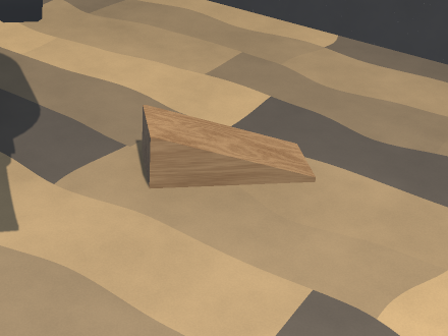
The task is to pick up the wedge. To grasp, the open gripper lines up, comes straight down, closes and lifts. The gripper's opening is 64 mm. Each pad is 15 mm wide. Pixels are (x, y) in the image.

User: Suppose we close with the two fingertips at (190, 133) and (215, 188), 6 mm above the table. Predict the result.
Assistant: It's held firmly, and lifts cleanly.
